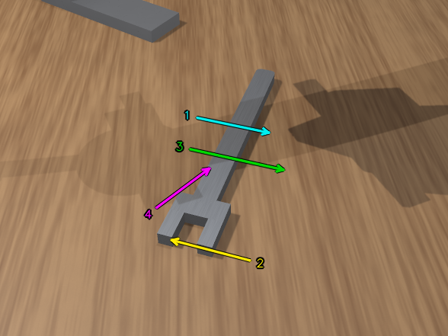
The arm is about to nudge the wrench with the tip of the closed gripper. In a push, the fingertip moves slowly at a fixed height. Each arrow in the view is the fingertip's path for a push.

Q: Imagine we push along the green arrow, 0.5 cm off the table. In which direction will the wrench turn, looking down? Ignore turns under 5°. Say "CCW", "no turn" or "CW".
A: CCW
